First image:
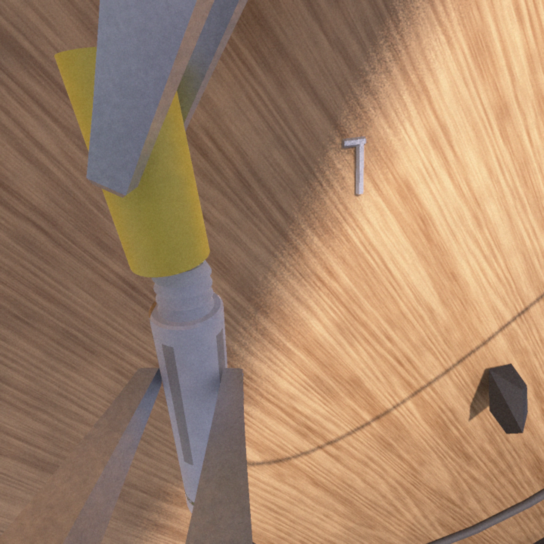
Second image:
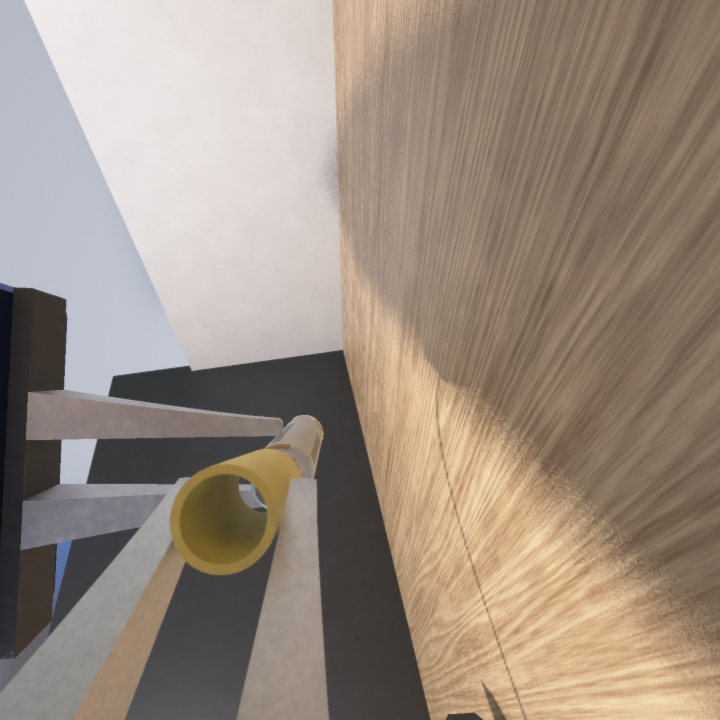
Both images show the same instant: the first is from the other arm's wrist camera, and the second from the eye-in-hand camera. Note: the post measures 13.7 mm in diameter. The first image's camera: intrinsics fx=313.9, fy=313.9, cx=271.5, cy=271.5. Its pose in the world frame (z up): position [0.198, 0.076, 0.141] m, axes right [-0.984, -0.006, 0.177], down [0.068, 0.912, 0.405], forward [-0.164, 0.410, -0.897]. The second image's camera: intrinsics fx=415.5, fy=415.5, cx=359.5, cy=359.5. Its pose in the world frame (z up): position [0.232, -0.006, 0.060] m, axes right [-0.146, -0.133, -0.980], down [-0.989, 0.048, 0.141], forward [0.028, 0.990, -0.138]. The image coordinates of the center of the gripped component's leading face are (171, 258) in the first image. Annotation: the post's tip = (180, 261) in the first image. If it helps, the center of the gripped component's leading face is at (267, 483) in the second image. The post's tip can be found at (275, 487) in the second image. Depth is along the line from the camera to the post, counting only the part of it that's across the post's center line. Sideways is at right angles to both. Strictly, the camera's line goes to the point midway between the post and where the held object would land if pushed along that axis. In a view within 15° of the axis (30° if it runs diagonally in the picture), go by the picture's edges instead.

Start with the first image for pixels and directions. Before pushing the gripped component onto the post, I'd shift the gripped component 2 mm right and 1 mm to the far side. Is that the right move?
No. Tilt the gripped component's tail end 6° right, pivoting on its leading end. Then make that move, and guide it straight on.
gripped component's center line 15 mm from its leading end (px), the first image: (152, 191)
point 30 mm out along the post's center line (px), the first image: (161, 116)
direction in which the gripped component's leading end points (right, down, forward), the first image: [0.09, 0.86, 0.50]
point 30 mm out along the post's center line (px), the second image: (252, 530)
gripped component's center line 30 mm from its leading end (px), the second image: (235, 508)
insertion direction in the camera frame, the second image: [-0.06, 0.04, 1.00]
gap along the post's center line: 2 mm
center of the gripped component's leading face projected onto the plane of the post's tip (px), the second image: (268, 481)
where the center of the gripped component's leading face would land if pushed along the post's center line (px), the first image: (172, 265)
